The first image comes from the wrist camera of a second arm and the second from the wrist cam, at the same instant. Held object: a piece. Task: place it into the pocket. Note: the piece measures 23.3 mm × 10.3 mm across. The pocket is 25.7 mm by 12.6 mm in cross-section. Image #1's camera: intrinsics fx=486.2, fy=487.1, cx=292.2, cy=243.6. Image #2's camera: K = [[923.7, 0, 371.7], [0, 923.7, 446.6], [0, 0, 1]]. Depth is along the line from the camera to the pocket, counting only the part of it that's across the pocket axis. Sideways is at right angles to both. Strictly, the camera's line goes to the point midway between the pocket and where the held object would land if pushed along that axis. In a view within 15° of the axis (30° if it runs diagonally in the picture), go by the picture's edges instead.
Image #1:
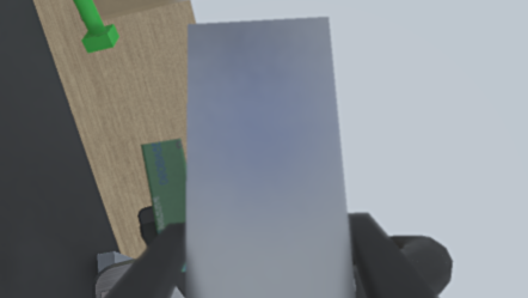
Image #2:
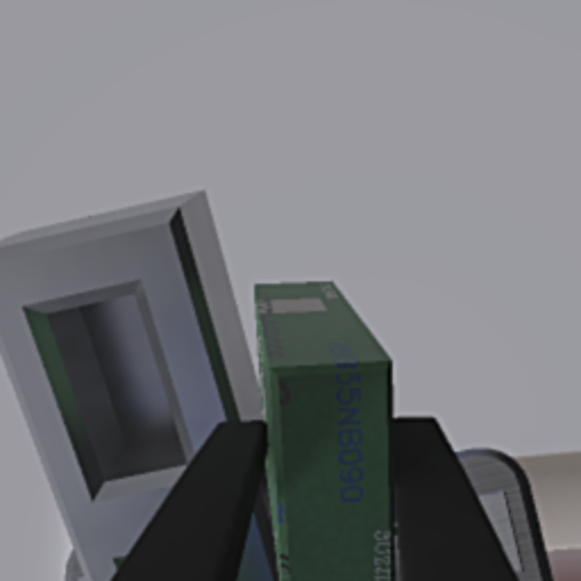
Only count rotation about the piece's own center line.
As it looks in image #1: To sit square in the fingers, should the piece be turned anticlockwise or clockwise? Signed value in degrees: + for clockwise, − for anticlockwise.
0

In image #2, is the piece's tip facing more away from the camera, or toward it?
away
